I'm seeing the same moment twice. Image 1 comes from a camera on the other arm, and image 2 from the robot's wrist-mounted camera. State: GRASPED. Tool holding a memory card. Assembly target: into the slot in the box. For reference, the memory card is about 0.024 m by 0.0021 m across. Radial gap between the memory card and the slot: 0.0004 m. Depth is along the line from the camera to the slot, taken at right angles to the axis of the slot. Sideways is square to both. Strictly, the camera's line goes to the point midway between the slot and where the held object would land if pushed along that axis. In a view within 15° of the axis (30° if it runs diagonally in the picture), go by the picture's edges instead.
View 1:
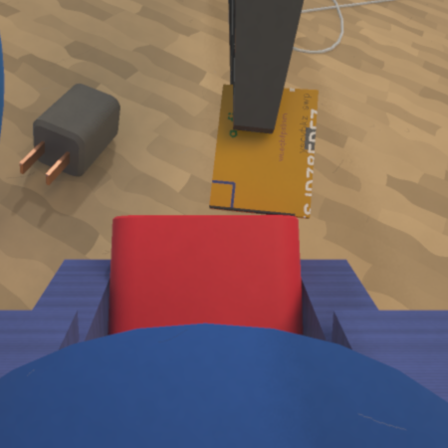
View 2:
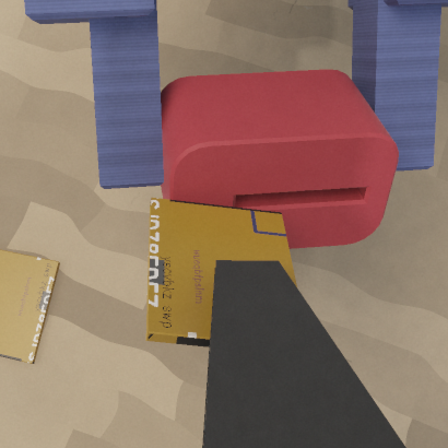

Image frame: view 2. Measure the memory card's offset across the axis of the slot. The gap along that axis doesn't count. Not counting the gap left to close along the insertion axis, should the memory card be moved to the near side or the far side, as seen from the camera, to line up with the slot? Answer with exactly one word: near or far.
far
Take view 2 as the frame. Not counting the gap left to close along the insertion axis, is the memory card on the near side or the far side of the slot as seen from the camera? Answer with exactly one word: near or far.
near
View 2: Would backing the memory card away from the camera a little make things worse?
No
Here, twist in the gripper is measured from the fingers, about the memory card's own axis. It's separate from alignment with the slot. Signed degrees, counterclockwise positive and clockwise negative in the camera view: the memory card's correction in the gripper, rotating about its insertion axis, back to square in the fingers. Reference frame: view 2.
8°
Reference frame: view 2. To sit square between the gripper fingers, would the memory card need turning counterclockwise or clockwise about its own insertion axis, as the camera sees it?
Counterclockwise
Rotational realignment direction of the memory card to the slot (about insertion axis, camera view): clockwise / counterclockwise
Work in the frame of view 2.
counterclockwise
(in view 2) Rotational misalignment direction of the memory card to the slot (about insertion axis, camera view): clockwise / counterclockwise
clockwise
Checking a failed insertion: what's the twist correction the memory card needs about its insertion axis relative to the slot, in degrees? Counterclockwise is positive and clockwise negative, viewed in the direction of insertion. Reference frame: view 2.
8°
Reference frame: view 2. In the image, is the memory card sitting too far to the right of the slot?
No
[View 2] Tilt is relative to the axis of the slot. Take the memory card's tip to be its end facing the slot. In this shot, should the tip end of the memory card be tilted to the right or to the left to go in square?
It should be tilted to the left.
